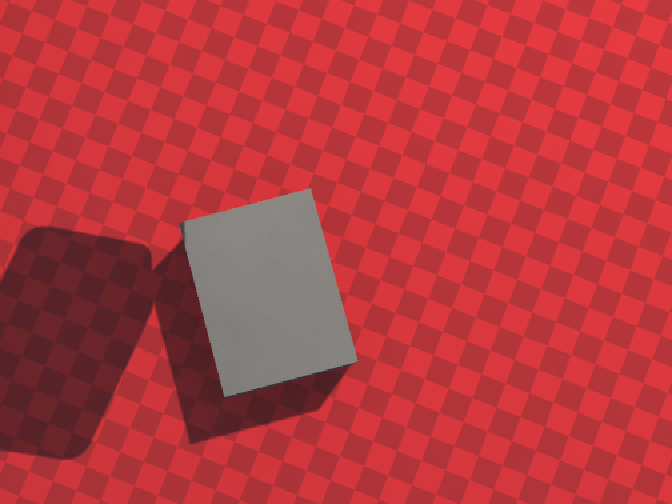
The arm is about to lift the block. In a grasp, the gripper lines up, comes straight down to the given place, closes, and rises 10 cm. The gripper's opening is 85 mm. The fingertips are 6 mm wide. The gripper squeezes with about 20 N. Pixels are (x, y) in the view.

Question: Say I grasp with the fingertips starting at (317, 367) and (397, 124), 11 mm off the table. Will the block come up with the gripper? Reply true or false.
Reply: false
